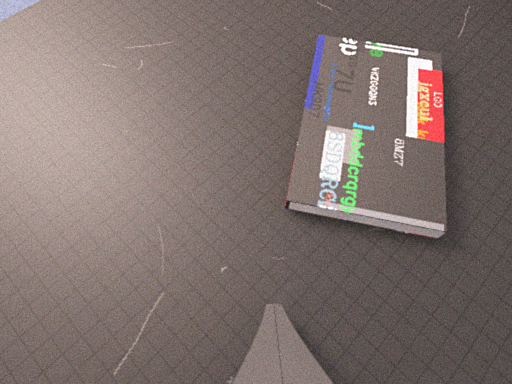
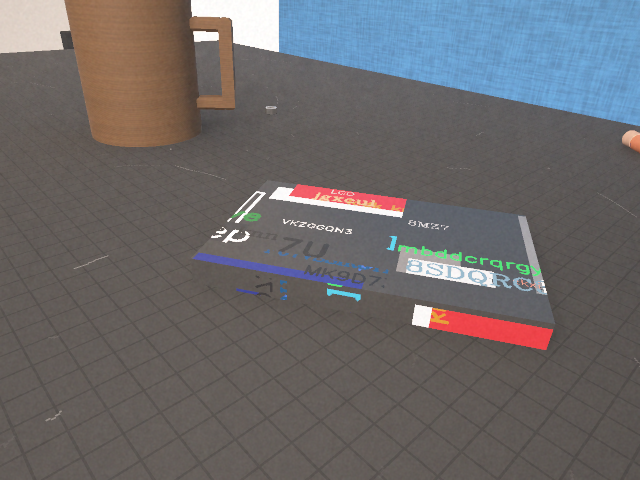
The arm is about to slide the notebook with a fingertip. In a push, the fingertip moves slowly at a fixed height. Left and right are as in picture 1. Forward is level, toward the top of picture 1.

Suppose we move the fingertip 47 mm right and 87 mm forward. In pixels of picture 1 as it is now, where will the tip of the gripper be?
[349, 160]

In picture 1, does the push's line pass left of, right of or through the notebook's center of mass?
Through it

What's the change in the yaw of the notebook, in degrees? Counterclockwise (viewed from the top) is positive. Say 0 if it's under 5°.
0
